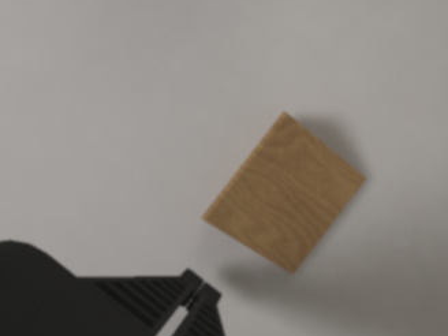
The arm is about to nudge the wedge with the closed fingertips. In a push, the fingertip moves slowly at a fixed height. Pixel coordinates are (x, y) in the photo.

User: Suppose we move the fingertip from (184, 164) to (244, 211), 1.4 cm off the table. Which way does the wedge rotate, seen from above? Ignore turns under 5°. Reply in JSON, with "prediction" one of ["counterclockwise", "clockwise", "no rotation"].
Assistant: {"prediction": "counterclockwise"}
